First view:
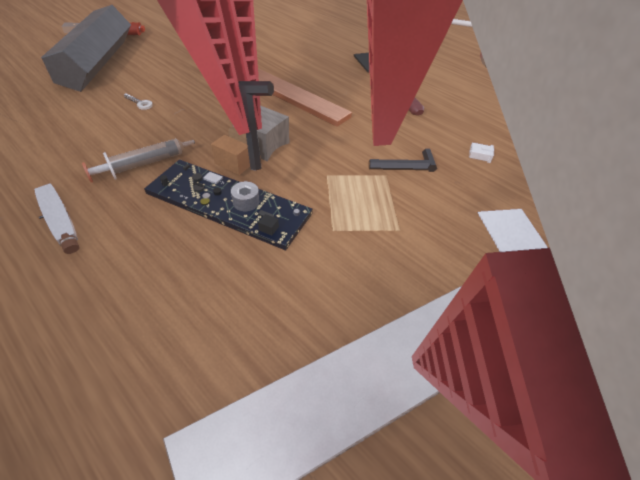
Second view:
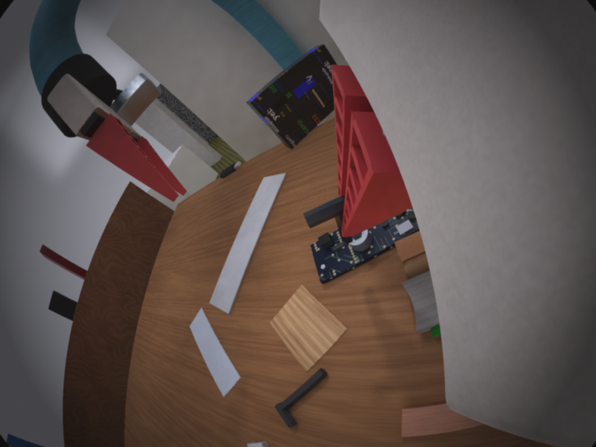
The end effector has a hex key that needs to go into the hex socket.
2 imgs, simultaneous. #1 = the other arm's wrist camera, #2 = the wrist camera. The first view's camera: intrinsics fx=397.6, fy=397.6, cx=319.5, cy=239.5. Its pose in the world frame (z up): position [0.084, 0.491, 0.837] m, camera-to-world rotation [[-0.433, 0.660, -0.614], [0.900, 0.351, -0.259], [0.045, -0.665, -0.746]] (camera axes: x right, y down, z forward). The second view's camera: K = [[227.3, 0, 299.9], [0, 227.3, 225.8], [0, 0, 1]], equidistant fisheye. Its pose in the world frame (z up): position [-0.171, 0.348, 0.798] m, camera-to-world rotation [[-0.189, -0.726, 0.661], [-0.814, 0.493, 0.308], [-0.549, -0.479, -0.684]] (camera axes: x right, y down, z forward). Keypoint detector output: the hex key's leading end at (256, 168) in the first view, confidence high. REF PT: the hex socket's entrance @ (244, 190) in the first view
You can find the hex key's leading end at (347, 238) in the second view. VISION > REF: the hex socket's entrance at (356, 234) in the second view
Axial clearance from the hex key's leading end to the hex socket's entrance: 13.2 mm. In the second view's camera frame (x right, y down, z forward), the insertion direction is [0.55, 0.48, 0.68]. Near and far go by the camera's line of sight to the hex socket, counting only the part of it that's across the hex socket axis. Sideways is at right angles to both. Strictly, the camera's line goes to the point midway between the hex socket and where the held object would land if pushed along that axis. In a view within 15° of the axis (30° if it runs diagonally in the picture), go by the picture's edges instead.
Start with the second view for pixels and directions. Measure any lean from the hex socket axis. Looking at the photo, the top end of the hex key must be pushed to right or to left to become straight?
left

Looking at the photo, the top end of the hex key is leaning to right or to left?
right

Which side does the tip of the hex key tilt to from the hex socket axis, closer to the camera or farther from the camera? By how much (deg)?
farther, 19°

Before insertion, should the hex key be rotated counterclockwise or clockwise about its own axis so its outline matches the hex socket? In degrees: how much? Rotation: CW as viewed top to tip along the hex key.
clockwise, 1°

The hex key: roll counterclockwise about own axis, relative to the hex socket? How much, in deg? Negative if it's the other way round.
1

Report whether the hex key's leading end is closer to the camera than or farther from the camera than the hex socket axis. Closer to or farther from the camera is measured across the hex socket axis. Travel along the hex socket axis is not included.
closer

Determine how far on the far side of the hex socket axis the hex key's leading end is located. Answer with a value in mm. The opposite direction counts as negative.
-8
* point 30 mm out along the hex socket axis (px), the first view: (239, 152)
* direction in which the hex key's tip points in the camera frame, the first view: [0.05, 0.88, 0.47]
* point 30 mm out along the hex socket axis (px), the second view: (338, 212)
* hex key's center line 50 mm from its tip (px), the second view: (339, 204)
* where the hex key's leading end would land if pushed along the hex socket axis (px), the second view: (355, 246)
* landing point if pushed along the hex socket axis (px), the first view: (257, 184)

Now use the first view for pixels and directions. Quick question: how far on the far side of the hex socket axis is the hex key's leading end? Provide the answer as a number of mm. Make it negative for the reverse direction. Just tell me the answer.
5

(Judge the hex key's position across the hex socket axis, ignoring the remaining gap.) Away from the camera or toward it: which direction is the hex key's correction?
Toward the camera.
